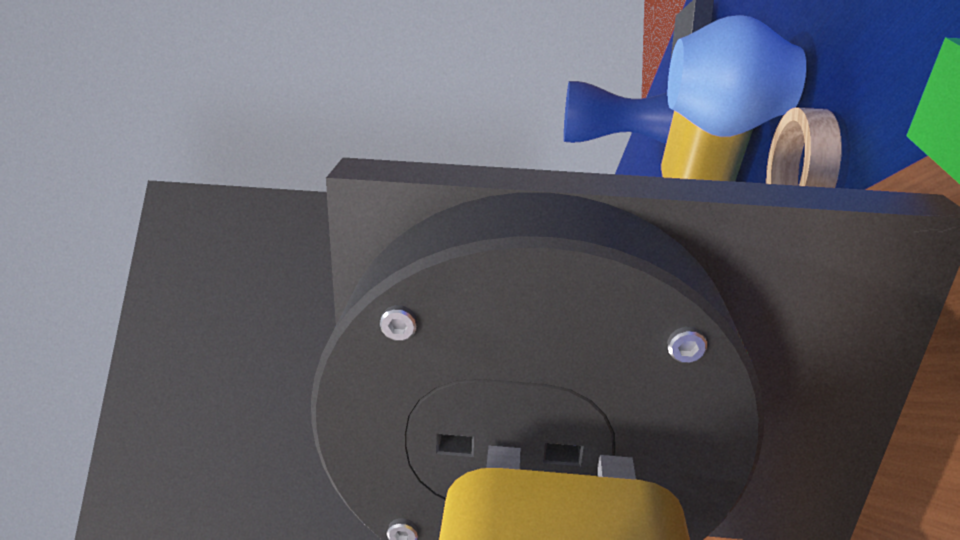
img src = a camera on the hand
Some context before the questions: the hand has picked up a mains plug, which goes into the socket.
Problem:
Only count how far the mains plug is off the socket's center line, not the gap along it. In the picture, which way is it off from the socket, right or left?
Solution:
right
